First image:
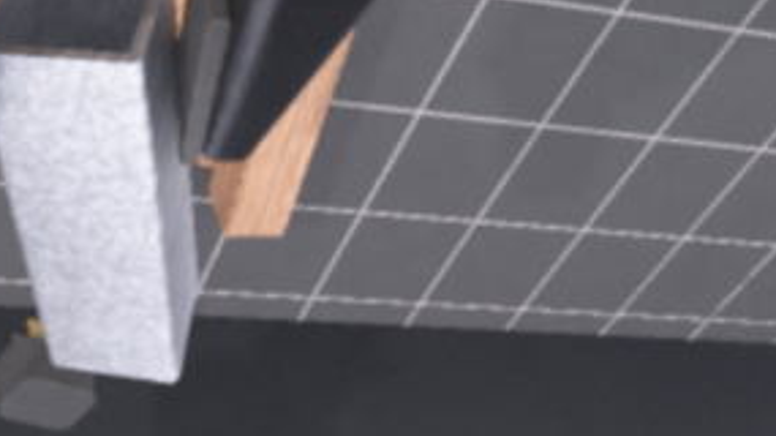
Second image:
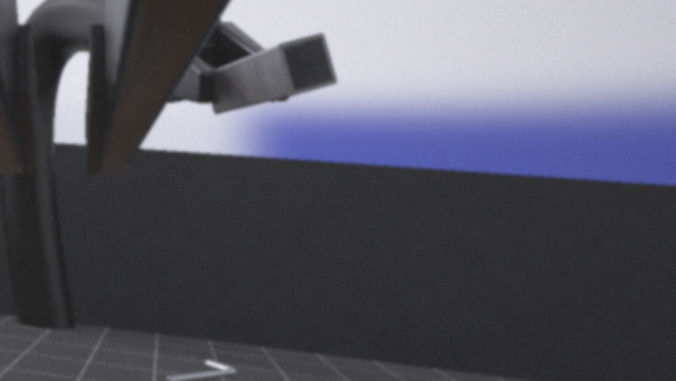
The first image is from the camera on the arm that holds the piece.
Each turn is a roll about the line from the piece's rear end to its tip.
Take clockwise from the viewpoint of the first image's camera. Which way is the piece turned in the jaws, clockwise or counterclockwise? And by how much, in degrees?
Clockwise, 13°

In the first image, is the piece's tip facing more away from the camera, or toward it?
Away

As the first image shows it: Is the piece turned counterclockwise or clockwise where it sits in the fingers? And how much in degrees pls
Clockwise, 13°

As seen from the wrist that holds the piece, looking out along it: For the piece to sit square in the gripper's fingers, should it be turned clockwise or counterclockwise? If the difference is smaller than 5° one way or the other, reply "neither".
Counterclockwise

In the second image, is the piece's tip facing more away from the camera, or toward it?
Toward

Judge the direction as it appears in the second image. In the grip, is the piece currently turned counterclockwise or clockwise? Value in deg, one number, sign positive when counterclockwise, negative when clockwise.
+13
